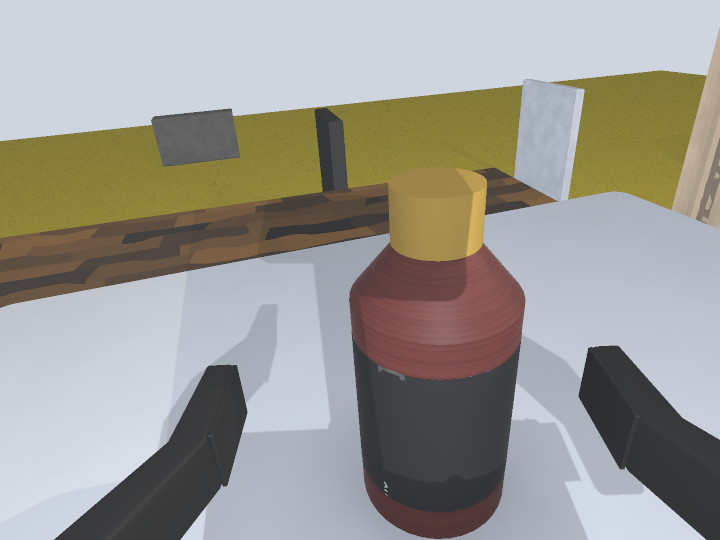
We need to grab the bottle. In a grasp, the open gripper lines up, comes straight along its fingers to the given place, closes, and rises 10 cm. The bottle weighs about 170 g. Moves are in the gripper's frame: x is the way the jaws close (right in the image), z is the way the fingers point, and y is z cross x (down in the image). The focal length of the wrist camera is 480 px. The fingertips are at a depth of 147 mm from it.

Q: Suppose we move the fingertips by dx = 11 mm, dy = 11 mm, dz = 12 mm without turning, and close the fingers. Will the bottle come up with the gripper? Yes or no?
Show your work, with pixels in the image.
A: Open fingertips: (286, 387) and (594, 372)
Their height above the table: 57 mm
Way in: clear.
The fingers overlap it by 20 mm from their tips.
Width at the pads: 52 mm
Once gripped, the pads press on it about 20° from head-on.
Weight: about 170 g
Center of mass: (433, 375)
The pads can hold that.
Answer: Yes
